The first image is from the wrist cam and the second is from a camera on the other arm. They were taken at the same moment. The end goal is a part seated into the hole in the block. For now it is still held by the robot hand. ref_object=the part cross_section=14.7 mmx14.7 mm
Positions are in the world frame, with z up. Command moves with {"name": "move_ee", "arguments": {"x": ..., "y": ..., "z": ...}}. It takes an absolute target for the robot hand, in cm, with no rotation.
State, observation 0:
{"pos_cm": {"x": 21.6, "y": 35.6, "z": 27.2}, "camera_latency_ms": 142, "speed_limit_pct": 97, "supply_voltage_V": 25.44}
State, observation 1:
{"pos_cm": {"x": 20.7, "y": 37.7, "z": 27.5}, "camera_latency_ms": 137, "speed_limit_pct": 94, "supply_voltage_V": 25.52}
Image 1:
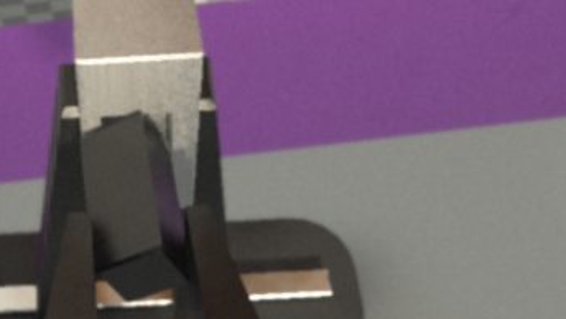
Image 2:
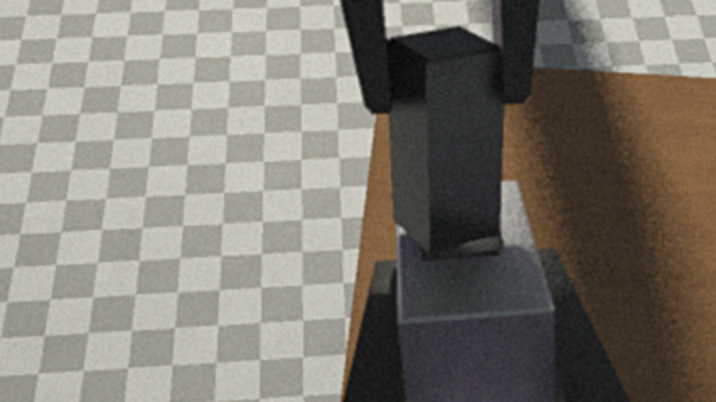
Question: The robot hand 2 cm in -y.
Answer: {"name": "move_ee", "arguments": {"x": 20.7, "y": 35.7, "z": 27.5}}
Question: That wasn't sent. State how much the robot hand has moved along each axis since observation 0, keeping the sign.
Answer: {"x": -0.9, "y": 2.1, "z": 0.3}
